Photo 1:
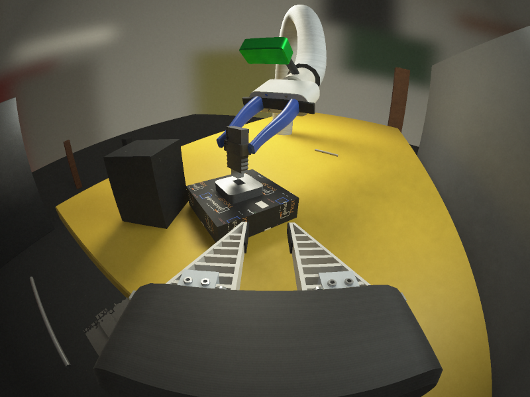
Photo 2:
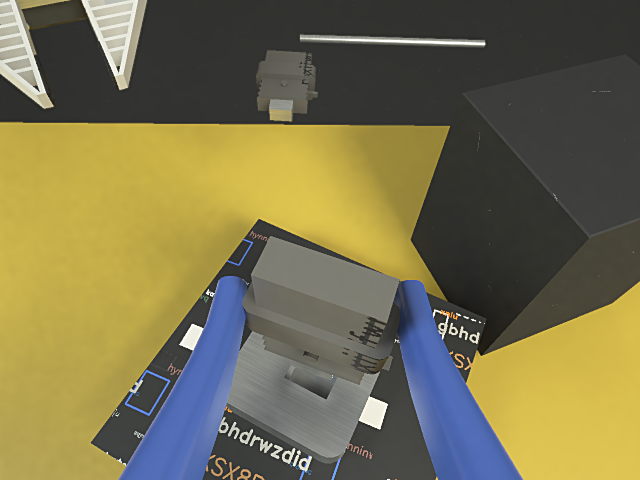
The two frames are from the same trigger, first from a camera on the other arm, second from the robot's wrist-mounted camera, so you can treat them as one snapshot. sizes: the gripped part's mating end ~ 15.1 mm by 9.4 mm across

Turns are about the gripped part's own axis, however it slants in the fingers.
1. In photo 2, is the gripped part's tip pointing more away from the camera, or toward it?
Away
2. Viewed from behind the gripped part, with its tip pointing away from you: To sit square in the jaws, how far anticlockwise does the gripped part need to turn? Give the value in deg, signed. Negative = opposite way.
19
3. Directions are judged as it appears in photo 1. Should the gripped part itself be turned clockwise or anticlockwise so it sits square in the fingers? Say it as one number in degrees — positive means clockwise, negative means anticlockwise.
-19
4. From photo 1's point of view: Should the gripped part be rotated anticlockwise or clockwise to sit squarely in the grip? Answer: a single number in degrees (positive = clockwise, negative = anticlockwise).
-19
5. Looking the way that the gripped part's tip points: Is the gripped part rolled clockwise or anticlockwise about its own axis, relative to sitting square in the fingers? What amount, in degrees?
Clockwise, 19 deg
